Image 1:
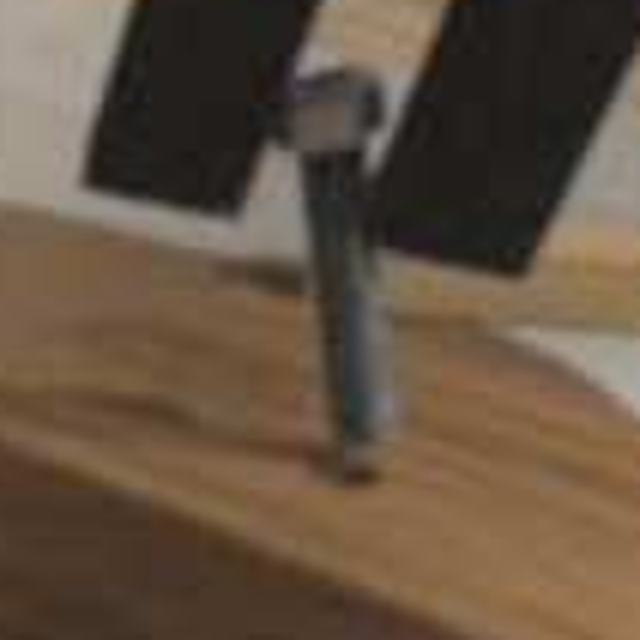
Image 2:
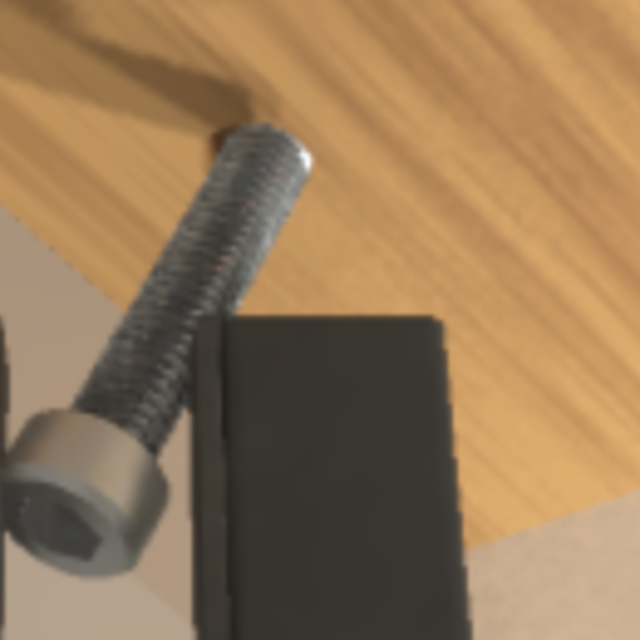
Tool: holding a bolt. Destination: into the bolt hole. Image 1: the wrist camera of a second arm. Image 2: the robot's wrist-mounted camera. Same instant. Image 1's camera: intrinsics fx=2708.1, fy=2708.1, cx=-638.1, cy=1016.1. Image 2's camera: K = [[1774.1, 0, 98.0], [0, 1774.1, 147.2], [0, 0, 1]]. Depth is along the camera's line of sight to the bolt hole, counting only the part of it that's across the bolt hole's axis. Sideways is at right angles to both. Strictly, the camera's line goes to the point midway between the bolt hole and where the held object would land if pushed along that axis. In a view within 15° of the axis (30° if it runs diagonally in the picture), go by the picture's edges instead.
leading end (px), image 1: [364, 438]
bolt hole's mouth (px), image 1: [343, 475]
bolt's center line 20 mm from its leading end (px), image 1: [340, 224]
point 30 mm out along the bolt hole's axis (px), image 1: [400, 136]
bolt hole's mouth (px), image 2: [247, 162]
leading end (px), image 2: [270, 154]
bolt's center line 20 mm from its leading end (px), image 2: [150, 366]
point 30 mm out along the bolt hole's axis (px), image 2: [188, 517]
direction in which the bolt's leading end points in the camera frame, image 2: [0.42, -0.63, 0.66]
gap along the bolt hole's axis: 2.4 mm
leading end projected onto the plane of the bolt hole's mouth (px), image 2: [274, 131]
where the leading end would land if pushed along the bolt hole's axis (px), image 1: [360, 463]

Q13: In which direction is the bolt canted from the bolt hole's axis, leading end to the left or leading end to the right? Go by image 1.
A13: right

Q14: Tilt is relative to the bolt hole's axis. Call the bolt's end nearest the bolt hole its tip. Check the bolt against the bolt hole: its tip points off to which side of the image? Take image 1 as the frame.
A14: Right

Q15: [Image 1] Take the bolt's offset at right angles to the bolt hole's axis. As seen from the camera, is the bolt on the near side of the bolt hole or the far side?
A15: far

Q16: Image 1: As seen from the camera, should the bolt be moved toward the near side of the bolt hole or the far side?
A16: near
